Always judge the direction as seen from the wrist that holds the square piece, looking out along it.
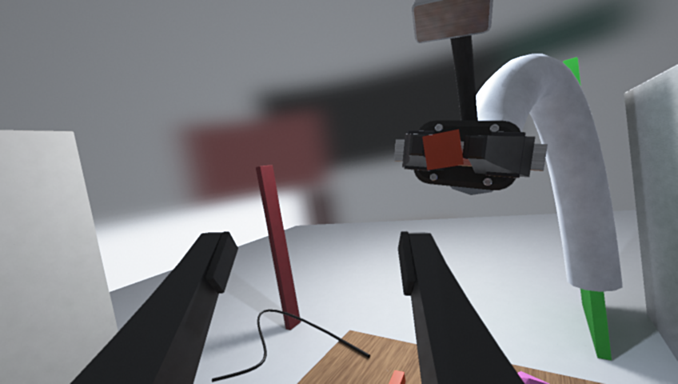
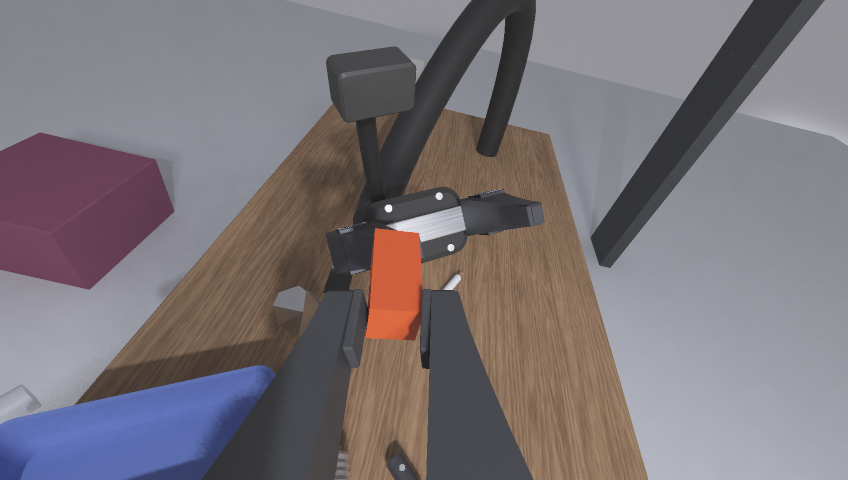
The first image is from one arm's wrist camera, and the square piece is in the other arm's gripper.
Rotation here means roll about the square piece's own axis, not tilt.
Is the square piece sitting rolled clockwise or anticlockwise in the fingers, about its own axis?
clockwise
